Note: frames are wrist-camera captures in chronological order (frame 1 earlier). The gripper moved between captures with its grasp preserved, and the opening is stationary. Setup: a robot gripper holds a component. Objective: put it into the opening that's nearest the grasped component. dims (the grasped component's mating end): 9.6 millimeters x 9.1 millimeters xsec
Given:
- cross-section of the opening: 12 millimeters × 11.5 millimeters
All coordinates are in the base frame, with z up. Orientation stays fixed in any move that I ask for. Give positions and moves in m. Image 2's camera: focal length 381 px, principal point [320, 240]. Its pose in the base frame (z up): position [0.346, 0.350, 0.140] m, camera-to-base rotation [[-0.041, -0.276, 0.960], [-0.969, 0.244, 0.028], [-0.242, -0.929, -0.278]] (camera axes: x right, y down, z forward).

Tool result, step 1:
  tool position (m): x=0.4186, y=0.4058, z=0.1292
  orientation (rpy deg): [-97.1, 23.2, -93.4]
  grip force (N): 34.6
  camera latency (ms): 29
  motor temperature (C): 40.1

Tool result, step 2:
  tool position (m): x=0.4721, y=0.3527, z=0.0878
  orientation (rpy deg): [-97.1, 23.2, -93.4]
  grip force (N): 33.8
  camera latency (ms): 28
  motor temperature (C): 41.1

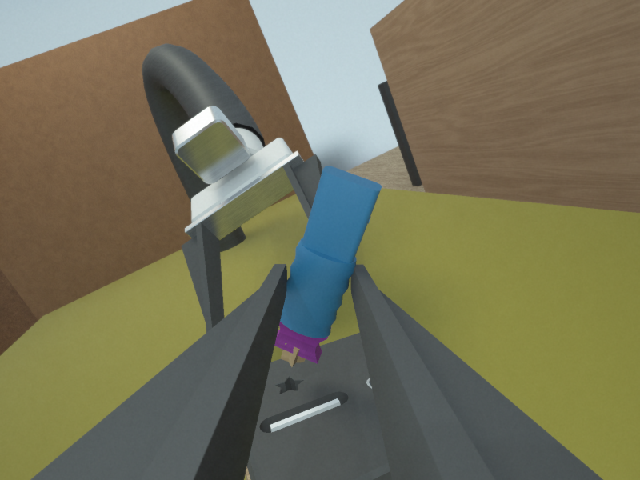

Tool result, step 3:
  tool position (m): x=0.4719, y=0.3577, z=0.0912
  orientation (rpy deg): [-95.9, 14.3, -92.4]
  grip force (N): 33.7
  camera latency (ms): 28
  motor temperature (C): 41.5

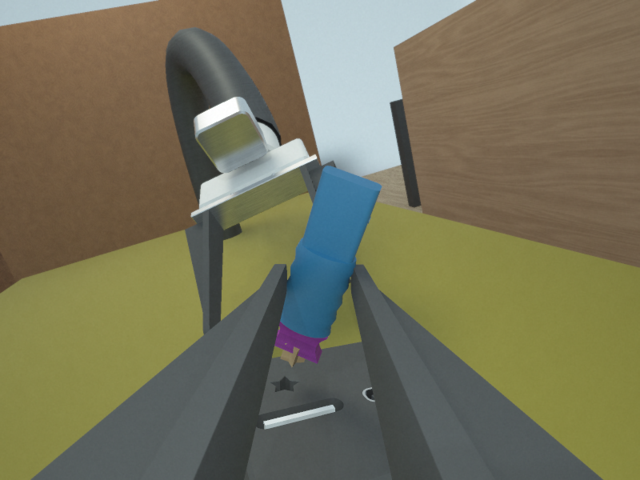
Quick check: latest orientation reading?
[-95.9, 14.3, -92.4]
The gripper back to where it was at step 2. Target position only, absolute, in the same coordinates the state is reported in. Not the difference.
x=0.4721, y=0.3527, z=0.0878
